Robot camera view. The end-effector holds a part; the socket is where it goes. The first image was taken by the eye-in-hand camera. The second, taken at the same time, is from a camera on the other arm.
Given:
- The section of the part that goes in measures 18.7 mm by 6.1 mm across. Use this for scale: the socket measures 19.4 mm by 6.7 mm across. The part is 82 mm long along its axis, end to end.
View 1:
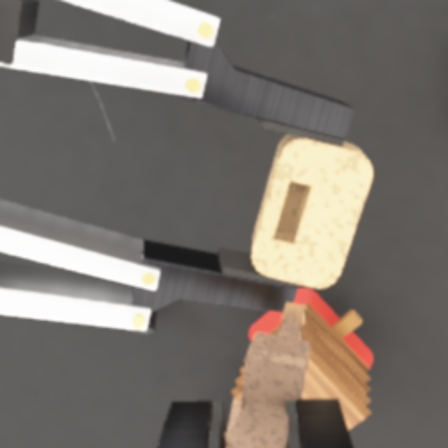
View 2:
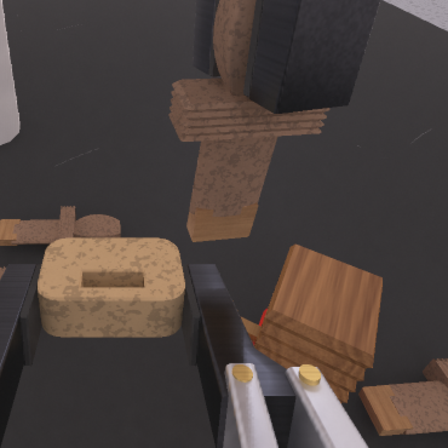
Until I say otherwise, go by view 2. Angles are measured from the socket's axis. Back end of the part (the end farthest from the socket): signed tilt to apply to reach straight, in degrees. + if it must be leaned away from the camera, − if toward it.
9°
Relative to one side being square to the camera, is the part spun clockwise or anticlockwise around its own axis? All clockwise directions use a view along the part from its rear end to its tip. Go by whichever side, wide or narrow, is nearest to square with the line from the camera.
Anticlockwise
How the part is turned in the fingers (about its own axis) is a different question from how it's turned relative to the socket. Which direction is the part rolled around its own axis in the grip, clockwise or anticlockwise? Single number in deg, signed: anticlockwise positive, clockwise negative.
-8
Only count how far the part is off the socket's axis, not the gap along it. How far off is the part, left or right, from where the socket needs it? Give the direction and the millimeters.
31.7 mm right
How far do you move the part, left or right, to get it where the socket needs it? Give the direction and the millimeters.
31.7 mm left
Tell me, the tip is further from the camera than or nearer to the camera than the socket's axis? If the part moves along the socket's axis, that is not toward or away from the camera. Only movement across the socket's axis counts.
Further
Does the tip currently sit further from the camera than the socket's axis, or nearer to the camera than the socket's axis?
Further
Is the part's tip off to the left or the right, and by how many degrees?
The left, 3°
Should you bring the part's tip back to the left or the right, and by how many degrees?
The right, 3°
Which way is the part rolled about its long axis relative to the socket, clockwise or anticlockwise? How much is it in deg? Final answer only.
8° anticlockwise
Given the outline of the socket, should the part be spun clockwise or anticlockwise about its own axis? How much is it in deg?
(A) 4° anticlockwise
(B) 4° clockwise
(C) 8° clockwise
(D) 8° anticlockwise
C
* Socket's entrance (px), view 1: (292, 213)
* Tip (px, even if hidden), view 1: (292, 330)
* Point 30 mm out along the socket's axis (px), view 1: (297, 245)
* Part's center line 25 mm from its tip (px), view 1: (281, 370)
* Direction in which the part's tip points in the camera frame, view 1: [0.18, -0.29, 0.94]
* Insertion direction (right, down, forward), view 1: [0.01, -0.31, 0.95]
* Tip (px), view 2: (217, 232)
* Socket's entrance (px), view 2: (112, 278)
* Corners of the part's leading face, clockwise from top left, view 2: (187, 228), (240, 223), (247, 237), (192, 242)
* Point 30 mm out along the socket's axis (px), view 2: (111, 196)
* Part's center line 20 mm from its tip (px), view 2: (228, 185)
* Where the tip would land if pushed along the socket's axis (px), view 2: (213, 258)
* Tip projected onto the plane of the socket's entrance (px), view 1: (290, 315)
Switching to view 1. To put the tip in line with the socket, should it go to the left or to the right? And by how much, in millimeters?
4.8 mm right
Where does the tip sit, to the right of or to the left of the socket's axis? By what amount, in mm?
4.8 mm left
